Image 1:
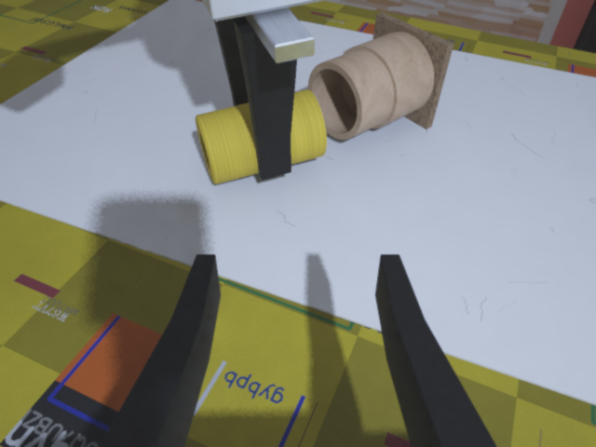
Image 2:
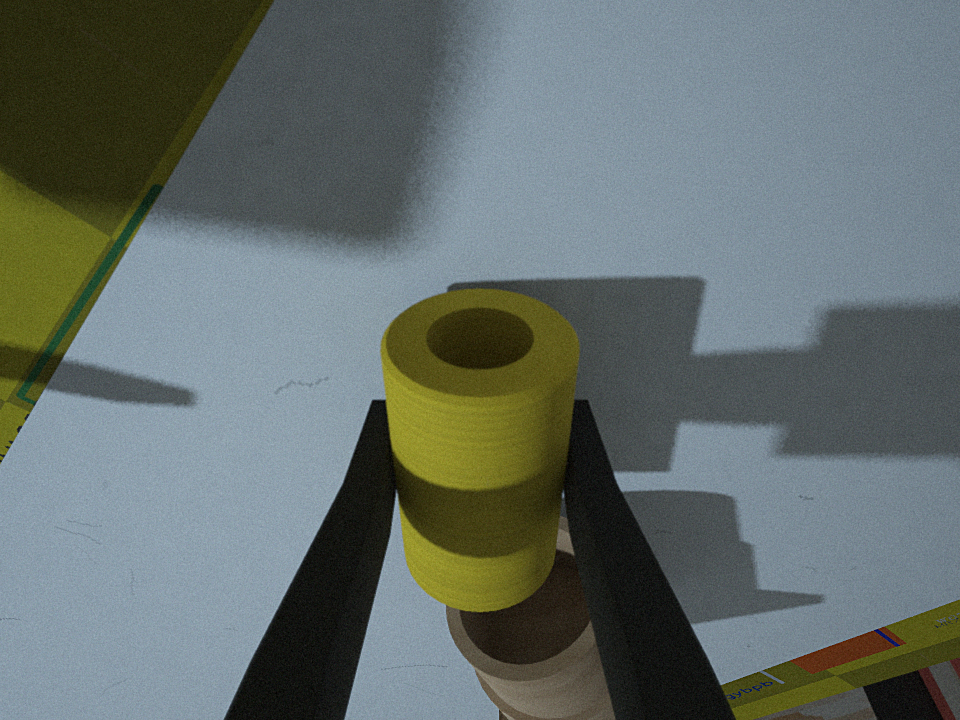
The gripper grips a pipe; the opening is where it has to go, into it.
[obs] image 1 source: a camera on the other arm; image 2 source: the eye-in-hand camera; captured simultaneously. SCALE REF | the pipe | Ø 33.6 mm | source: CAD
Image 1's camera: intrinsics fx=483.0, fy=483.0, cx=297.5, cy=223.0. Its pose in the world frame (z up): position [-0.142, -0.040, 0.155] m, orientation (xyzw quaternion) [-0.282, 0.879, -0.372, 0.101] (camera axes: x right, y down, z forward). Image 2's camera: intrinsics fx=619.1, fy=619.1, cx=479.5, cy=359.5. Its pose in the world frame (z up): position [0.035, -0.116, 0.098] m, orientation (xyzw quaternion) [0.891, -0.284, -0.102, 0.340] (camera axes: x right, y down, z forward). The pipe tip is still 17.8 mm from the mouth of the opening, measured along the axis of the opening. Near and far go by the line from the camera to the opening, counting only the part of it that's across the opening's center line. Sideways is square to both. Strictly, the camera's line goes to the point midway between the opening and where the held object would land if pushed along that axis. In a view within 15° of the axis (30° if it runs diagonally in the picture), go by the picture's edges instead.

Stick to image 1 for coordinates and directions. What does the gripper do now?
Tilt the pipe's rear end 9.3° down in the image and 18.1° toward the camera, pivoting on its tip. Shift the pipe 6 mm up in the image and 2 mm away from the camera. Then slide it straight in.
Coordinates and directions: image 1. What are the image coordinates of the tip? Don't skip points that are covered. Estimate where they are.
(313, 123)
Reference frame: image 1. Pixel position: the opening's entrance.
(333, 102)
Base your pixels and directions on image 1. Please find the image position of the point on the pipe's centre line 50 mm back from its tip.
(216, 147)
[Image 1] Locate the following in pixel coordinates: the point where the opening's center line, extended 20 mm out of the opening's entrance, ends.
(304, 114)
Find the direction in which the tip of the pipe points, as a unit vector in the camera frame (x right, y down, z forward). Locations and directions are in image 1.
[0.94, -0.27, 0.21]
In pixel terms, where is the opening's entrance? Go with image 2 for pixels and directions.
(526, 589)
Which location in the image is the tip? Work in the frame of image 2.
(479, 542)
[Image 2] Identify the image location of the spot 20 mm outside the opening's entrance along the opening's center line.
(499, 545)
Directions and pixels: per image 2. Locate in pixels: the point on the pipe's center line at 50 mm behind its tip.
(479, 363)
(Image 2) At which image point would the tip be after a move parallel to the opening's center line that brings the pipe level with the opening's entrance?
(505, 580)
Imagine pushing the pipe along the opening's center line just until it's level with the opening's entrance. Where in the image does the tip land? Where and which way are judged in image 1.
(339, 111)
